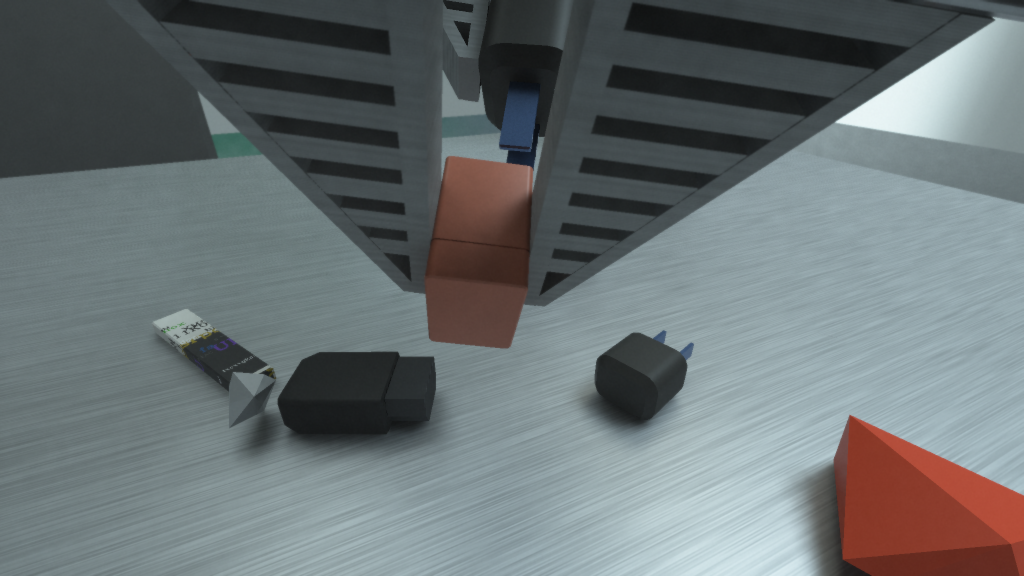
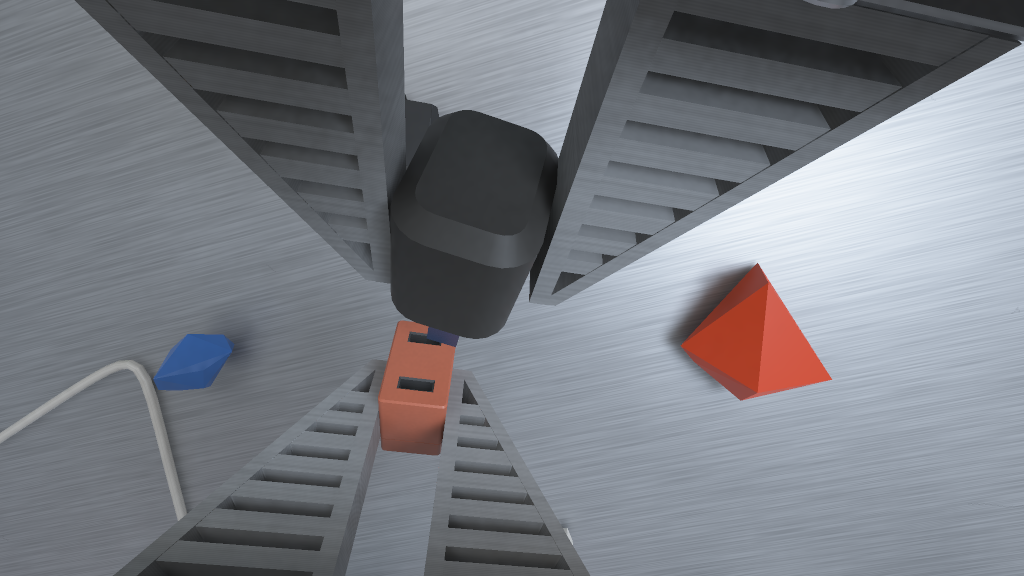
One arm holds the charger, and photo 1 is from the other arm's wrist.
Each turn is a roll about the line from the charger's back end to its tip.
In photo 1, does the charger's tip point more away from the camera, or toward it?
toward
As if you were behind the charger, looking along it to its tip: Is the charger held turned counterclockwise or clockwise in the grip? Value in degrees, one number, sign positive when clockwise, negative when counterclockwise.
9.2
